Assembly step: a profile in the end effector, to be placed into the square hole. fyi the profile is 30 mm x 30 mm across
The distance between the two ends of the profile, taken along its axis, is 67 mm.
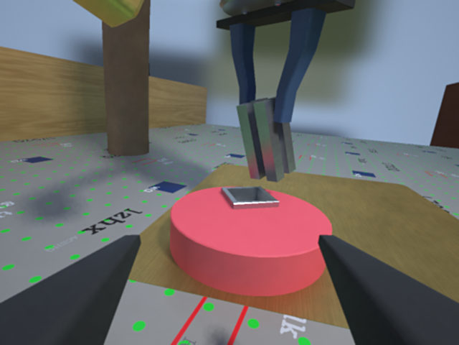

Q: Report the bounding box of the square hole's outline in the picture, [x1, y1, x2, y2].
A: [226, 187, 272, 201]
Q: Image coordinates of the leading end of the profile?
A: (273, 173)
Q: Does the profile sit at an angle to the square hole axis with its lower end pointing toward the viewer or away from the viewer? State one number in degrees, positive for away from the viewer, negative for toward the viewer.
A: 7
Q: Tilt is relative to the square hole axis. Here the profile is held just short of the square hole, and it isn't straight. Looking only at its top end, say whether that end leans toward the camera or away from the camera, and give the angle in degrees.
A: Toward the camera, 7°
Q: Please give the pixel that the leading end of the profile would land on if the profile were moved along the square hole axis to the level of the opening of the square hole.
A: (271, 187)
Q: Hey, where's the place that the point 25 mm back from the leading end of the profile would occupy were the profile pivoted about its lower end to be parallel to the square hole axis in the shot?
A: (276, 146)
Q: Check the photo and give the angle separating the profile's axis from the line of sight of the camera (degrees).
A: 69
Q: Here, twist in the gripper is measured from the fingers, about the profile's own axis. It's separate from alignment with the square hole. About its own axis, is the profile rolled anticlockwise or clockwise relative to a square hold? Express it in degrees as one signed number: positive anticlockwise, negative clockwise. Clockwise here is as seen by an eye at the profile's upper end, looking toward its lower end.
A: 9
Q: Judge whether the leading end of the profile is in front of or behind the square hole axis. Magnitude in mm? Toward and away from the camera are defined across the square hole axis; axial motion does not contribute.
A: Unclear from this view: probably between 24 mm behind and 35 mm behind. A closer look or another angle would help.
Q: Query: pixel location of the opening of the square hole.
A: (248, 193)
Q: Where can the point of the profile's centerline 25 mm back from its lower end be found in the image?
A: (268, 147)
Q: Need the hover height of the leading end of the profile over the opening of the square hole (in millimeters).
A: 13
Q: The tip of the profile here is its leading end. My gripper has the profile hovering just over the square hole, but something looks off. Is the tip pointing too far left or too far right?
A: Too far right.
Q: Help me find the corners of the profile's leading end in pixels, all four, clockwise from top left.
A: (250, 178), (269, 166), (295, 169), (277, 182)
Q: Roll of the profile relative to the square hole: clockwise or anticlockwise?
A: anticlockwise
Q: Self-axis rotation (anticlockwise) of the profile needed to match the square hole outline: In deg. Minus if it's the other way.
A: -29
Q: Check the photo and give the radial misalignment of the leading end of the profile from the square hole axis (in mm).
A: 32
